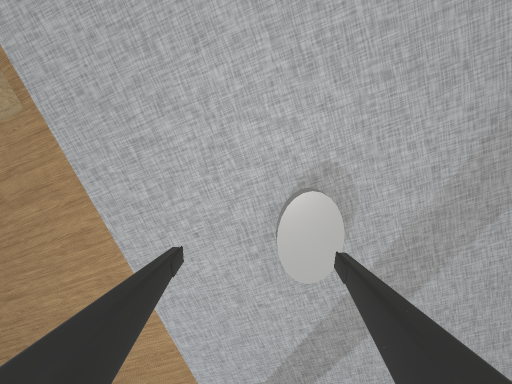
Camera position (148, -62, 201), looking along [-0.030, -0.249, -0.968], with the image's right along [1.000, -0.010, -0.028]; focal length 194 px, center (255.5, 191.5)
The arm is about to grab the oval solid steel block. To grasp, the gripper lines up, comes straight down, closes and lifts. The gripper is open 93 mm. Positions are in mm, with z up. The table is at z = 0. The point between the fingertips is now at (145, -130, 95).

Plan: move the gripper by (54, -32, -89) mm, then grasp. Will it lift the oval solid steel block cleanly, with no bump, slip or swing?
Yes

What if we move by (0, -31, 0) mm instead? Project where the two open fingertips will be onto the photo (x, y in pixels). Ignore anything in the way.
(188, 295) and (330, 301)

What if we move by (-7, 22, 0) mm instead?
(168, 220) and (326, 225)

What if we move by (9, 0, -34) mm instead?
(211, 229) and (329, 233)

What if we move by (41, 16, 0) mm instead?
(249, 230) and (408, 235)

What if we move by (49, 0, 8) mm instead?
(262, 262) and (427, 268)

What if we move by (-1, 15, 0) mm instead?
(179, 232) and (335, 237)
